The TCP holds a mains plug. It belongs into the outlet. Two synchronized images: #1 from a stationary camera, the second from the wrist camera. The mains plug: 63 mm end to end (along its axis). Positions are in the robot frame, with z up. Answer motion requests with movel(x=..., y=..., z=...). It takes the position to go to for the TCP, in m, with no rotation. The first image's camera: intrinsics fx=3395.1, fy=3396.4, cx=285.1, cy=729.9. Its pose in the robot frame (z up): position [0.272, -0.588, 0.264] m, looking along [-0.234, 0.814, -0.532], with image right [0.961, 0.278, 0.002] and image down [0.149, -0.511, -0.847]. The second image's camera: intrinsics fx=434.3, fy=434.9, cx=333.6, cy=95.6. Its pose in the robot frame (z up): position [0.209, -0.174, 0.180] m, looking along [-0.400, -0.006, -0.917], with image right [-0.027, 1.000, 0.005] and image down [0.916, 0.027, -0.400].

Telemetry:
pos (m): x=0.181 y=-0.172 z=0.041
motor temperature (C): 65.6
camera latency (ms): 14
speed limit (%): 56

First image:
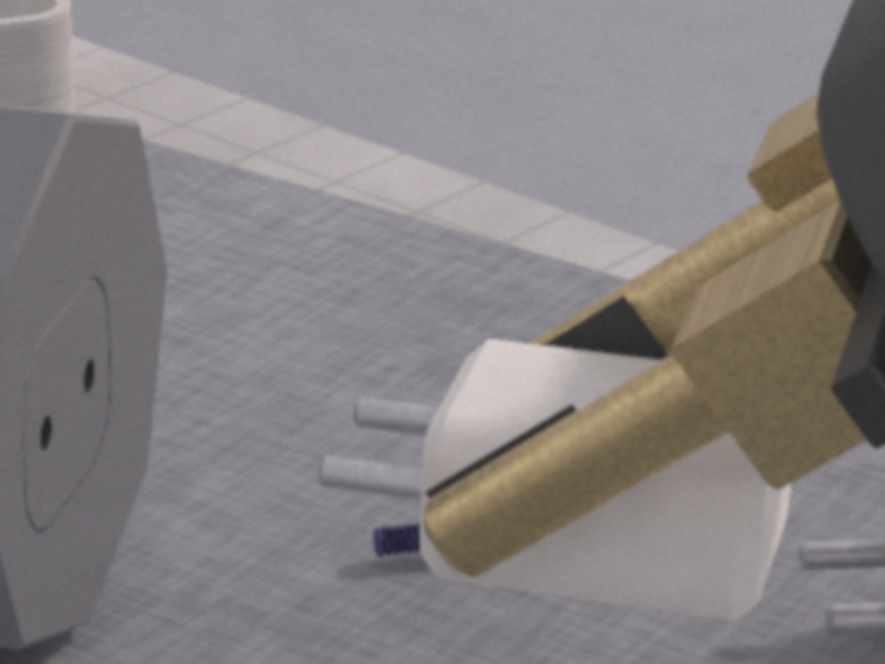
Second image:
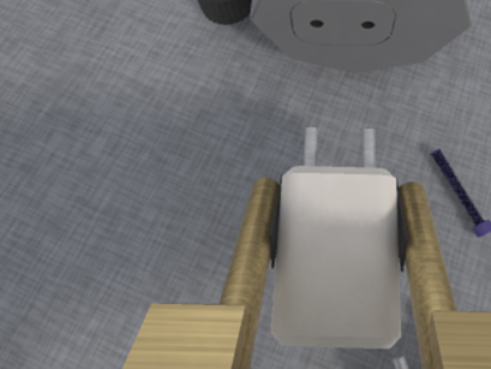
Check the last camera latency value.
14 ms
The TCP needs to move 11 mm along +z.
movel(x=0.181, y=-0.172, z=0.052)
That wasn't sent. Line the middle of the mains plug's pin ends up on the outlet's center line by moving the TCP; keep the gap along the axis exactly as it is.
movel(x=0.181, y=-0.172, z=0.041)
